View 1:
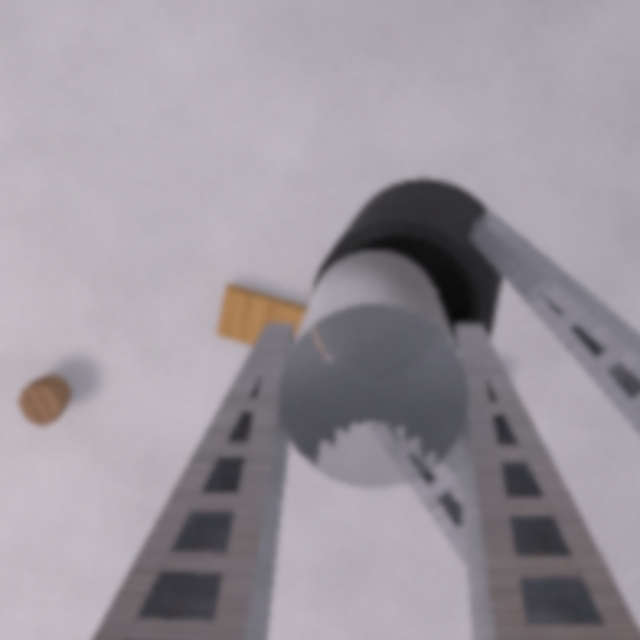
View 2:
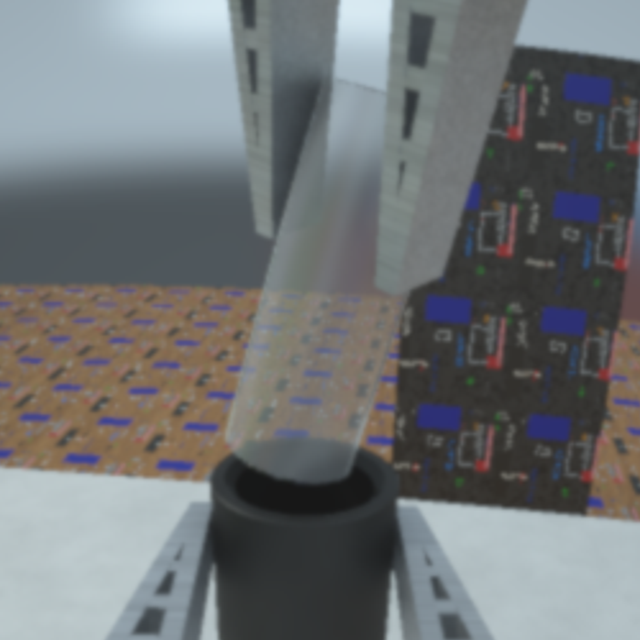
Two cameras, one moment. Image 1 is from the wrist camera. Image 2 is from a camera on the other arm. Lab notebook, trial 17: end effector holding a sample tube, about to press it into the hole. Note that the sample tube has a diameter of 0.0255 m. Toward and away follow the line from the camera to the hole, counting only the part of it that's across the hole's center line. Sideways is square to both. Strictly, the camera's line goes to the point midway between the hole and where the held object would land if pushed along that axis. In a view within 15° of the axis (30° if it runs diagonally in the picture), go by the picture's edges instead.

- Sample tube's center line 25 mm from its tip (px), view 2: [322, 336]
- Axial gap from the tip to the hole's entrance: 0.30 cm
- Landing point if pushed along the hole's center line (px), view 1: [377, 309]
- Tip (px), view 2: [287, 454]

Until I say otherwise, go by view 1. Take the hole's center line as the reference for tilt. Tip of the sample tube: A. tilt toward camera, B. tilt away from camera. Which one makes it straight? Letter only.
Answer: A
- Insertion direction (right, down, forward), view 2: [-0.03, 0.85, 0.53]
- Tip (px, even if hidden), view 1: [374, 314]
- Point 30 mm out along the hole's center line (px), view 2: [307, 328]
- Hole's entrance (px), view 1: [401, 311]
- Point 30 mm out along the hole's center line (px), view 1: [376, 368]

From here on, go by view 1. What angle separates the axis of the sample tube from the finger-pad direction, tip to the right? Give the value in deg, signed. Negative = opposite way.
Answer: 0
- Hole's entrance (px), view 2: [304, 475]
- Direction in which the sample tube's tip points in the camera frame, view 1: [0.01, -0.20, 0.98]
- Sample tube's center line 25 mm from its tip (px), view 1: [374, 336]
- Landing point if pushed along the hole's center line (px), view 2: [287, 467]

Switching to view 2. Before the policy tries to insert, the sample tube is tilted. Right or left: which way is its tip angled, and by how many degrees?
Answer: Left, 14 degrees

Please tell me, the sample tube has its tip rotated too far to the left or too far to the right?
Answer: Too far to the left.
